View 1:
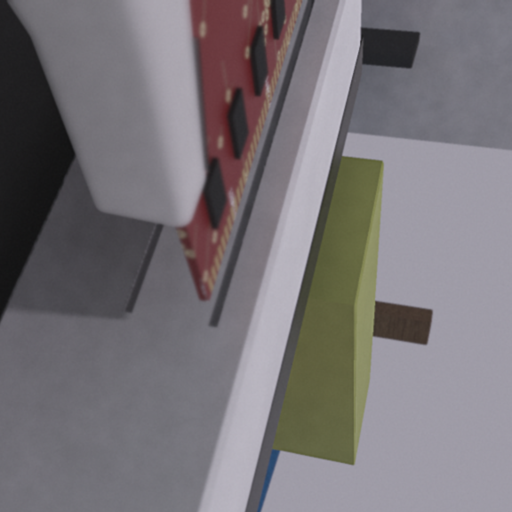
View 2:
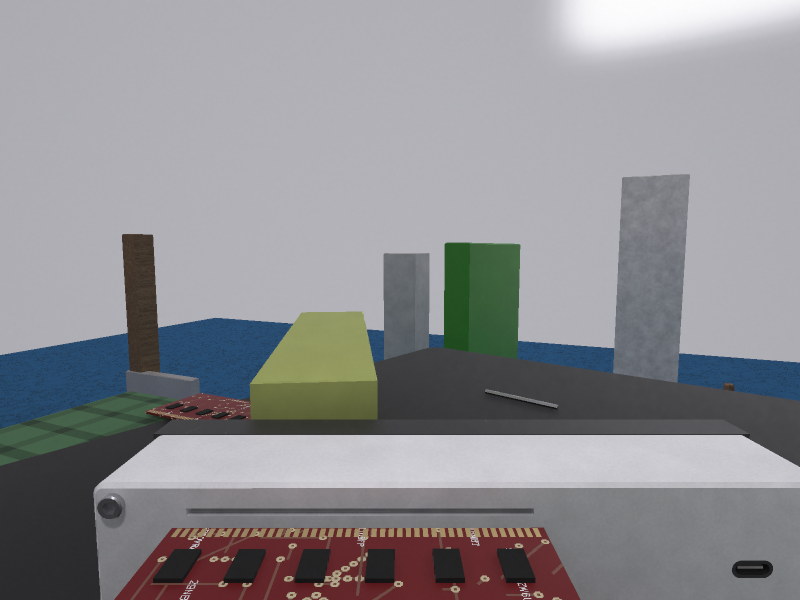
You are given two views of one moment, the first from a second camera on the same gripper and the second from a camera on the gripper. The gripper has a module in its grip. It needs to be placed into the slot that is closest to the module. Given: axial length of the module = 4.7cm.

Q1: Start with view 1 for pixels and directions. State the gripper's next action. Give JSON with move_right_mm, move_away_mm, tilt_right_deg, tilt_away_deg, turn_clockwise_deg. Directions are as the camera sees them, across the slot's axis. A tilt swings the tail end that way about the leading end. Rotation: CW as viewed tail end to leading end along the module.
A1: {"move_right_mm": 0.0, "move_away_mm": 0.1, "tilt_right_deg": 0, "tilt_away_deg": 0, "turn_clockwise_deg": 0}
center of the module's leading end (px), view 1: (267, 101)
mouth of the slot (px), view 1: (270, 132)
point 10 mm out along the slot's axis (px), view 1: (266, 94)
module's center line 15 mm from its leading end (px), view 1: (259, 35)
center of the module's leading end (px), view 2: (358, 530)
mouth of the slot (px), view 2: (360, 512)
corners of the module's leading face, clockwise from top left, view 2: (181, 527), (534, 527), (534, 533), (181, 533)
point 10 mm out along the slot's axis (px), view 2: (356, 534)
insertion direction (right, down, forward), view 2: [0.00, -0.11, 0.99]
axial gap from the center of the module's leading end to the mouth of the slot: 8 mm
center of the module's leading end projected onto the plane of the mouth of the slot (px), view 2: (360, 511)
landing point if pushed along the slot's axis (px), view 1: (270, 133)
